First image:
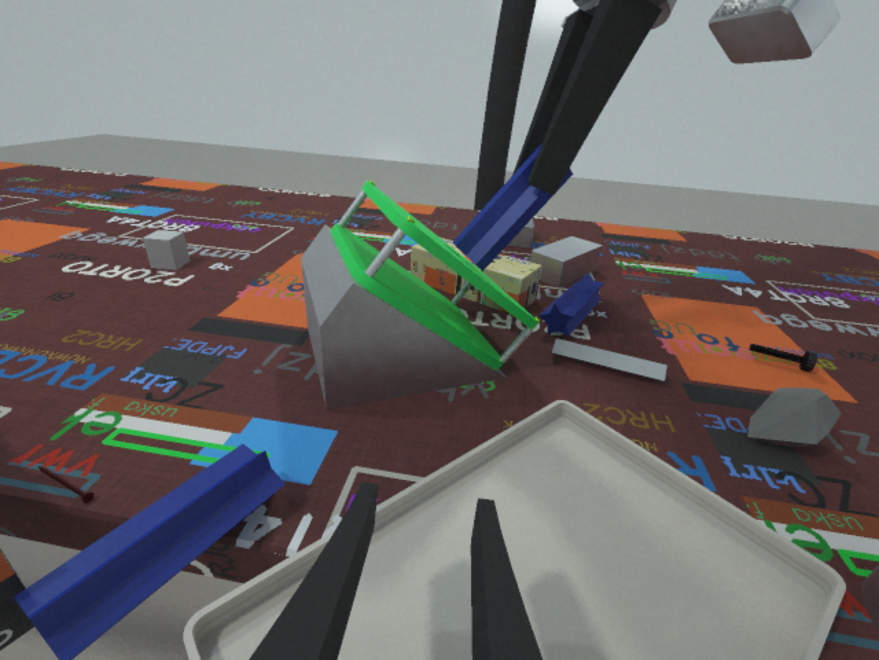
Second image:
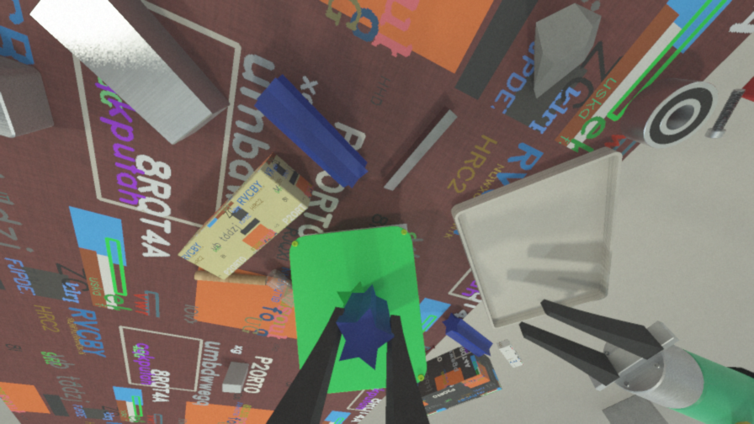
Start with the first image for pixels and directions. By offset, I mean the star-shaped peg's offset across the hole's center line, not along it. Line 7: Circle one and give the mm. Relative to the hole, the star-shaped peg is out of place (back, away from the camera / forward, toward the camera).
Forward, toward the camera, 8.3 mm
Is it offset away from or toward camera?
Toward
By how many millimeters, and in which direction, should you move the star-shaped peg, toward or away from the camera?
8.3 mm away from the camera
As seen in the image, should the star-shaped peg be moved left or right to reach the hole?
Left
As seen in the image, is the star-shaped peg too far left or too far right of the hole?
Too far right
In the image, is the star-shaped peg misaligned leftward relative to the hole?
No
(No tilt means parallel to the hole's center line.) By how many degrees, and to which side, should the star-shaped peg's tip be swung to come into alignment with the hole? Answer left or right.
4 degrees, right
